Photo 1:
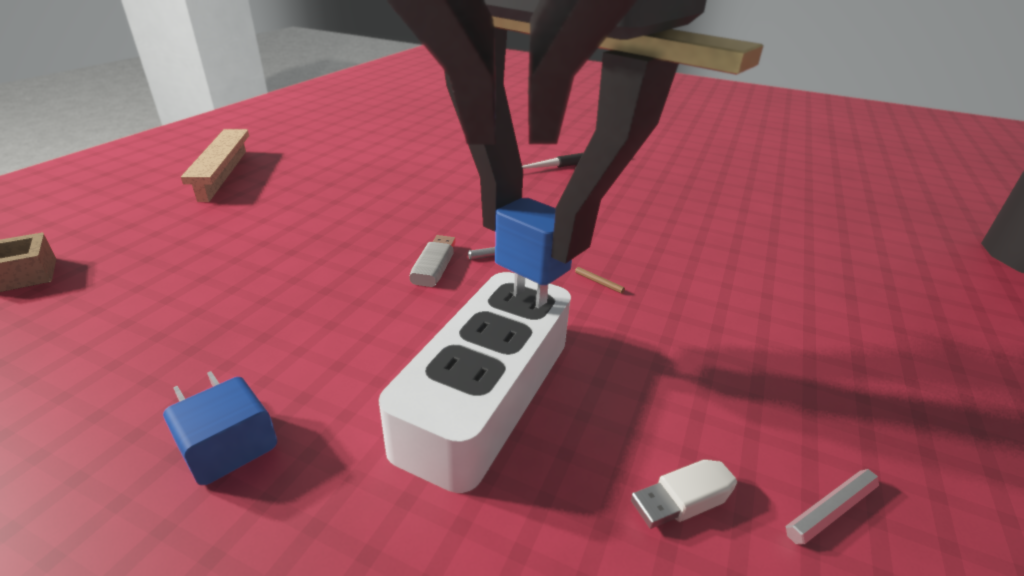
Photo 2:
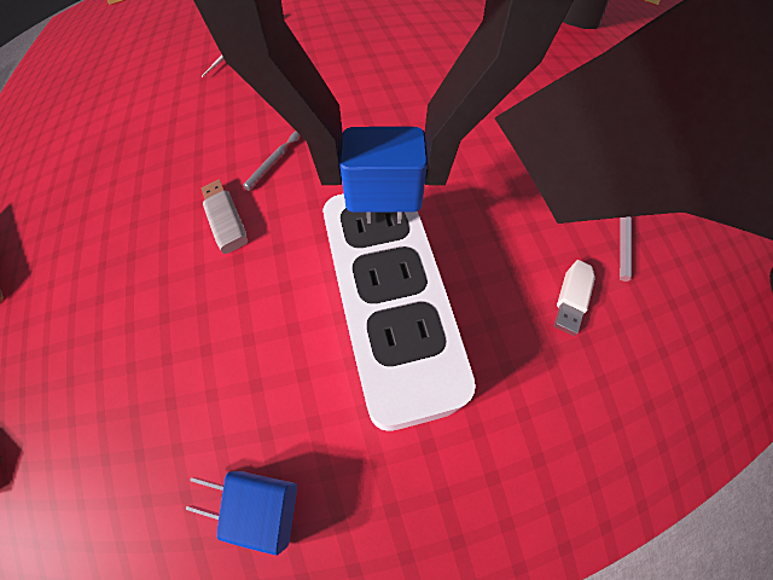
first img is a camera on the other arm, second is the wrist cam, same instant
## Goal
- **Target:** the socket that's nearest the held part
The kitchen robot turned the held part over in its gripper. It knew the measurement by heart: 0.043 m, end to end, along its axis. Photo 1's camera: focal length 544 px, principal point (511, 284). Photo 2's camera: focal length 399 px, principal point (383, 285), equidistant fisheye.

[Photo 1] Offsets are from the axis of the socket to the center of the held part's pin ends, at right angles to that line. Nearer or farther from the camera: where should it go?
farther
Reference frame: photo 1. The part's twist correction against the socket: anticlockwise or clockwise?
The twist correction is anticlockwise.
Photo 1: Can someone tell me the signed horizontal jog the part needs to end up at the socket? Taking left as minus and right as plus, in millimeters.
-3.7 mm
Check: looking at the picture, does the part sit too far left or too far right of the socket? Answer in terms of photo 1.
Too far right
